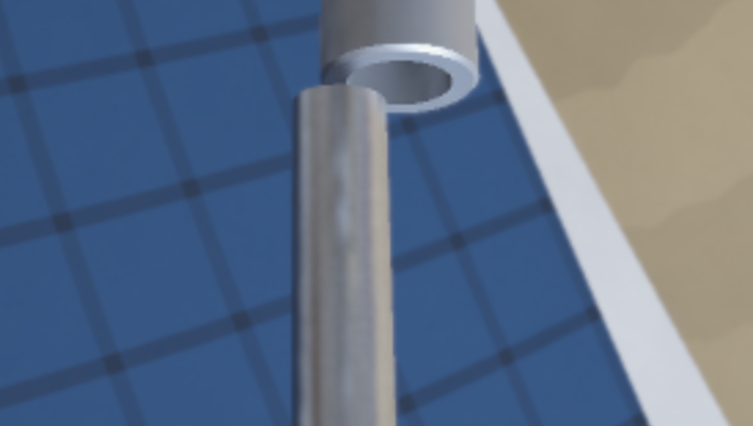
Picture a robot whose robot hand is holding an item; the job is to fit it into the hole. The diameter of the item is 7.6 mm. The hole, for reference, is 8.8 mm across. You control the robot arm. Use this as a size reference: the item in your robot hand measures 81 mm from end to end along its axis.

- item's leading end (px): [338, 103]
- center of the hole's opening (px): [399, 83]
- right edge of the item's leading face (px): [385, 103]
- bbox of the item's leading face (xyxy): [292, 84, 385, 122]
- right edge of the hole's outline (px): [452, 83]
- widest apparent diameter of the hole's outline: 106 px
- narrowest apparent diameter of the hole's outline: 44 px
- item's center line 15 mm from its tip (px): [341, 282]
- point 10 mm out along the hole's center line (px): [401, 196]
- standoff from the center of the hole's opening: 3 mm
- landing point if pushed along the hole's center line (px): [339, 74]

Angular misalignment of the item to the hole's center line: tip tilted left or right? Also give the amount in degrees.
1 deg left

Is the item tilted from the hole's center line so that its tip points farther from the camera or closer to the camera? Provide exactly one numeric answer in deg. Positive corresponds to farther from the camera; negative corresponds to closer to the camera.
0

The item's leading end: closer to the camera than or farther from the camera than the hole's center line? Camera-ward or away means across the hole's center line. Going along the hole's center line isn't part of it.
closer

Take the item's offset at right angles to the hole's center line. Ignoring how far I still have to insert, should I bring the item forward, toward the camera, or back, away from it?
I should bring it back.
